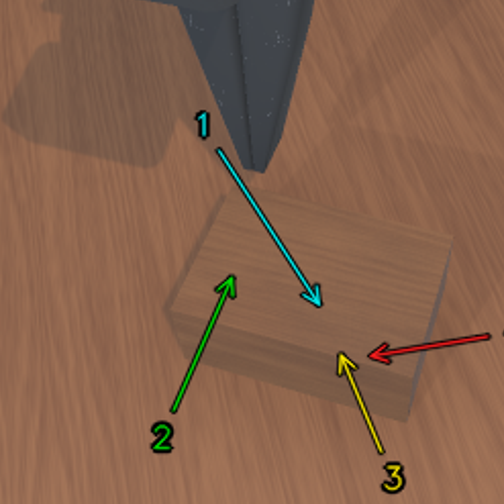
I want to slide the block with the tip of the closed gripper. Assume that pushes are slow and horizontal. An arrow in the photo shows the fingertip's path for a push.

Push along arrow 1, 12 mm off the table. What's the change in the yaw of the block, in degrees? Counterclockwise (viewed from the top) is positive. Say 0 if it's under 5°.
15
